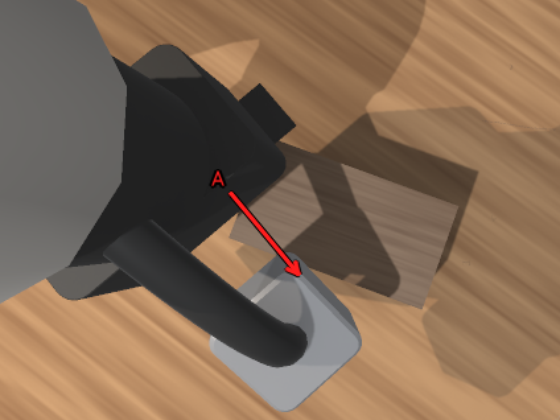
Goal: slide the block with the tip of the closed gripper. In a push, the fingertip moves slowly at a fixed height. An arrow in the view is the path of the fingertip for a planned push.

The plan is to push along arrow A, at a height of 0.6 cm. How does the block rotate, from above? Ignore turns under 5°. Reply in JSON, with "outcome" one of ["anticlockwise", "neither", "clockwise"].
{"outcome": "anticlockwise"}
